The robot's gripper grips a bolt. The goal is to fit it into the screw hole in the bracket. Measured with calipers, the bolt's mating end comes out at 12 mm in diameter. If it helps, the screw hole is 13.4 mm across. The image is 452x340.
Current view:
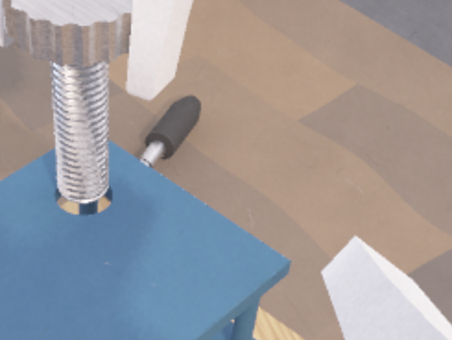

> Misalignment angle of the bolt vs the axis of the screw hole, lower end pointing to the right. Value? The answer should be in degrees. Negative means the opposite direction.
+1

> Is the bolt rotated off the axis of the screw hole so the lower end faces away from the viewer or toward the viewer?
away

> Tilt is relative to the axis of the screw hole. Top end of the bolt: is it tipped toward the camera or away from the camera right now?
toward

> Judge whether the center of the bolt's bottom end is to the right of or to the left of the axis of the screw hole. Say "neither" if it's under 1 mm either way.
neither

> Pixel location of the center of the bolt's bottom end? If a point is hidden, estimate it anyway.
[83, 186]

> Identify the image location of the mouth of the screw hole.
[83, 194]

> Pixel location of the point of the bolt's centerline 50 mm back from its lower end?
[77, 1]

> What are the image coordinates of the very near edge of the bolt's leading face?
[83, 204]

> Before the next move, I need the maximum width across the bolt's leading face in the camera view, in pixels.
50 px

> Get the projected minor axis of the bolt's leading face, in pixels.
35 px

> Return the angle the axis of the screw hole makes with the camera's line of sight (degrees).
47°

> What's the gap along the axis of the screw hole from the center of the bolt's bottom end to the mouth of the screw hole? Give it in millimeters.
3 mm

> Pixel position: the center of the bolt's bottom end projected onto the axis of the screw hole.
[83, 186]

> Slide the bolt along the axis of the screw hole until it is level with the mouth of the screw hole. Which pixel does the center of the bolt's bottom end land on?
[83, 194]

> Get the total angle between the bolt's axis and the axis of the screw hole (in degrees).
3°
